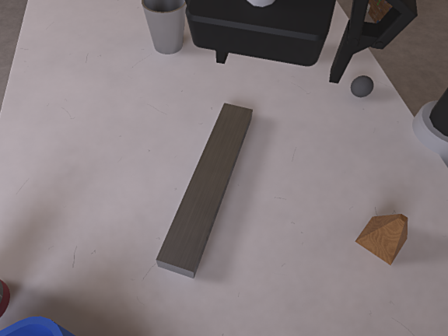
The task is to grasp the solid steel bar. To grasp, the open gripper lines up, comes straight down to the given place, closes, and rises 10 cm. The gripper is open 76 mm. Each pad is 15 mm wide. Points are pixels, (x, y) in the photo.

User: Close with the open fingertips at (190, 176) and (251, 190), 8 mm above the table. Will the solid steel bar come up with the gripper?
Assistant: Yes.
